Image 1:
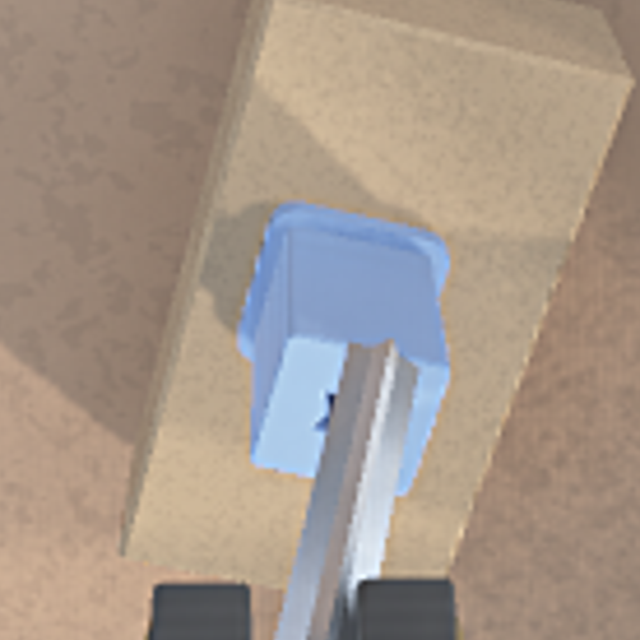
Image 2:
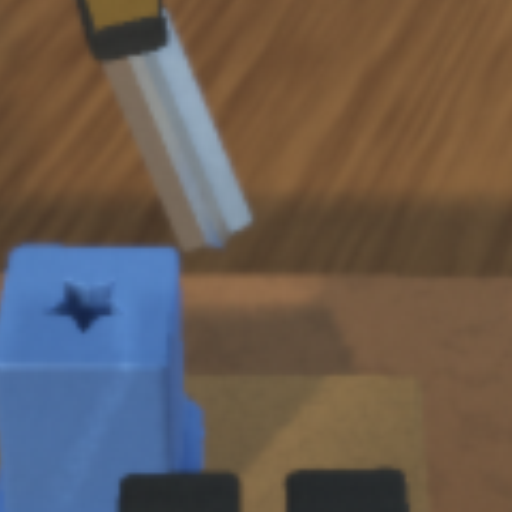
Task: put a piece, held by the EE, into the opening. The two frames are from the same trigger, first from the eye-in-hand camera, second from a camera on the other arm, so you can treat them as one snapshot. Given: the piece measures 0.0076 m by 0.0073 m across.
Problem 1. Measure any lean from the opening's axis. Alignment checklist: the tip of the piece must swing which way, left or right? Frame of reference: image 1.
left
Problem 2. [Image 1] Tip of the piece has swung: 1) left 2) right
2
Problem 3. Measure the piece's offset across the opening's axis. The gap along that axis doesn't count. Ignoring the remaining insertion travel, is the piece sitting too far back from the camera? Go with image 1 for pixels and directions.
No.
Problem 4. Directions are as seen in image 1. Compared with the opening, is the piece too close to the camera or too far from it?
Too close
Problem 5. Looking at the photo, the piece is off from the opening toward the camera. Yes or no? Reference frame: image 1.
Yes
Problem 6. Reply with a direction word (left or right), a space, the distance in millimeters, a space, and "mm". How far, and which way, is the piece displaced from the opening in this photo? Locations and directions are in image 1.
right 3.8 mm
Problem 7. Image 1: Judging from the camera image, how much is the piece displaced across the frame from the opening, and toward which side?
3.8 mm toward the right
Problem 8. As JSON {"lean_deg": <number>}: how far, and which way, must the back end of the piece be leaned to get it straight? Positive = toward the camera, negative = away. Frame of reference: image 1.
{"lean_deg": 16.0}
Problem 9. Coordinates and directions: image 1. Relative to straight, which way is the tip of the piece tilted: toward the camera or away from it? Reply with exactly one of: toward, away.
toward
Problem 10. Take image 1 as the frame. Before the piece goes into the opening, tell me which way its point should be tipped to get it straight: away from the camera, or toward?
Away
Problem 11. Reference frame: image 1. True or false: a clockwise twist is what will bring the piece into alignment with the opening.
True
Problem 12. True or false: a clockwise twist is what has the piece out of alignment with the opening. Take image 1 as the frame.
False
